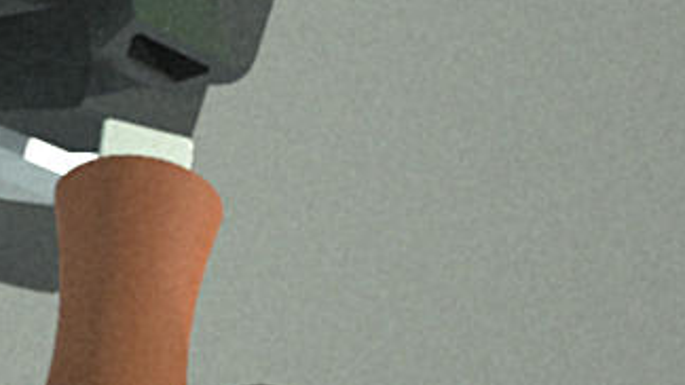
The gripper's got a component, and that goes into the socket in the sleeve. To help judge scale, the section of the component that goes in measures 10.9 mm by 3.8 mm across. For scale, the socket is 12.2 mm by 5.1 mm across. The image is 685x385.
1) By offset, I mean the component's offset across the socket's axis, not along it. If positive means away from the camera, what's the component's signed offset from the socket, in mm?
+3 mm
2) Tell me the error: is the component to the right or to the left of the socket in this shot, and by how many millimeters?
To the left, 3 millimeters
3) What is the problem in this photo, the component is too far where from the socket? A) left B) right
A
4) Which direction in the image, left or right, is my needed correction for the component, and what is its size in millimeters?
Right, 3 mm
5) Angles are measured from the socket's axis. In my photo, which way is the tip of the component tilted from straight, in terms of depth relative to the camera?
Away from the camera
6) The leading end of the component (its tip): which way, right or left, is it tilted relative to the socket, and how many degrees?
Right, 11°
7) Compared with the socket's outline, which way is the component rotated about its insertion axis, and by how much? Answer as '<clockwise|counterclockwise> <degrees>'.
counterclockwise 24
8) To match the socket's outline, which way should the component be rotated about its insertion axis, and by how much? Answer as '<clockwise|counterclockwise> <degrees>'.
clockwise 24
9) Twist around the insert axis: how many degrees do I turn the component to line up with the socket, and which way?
24°, clockwise
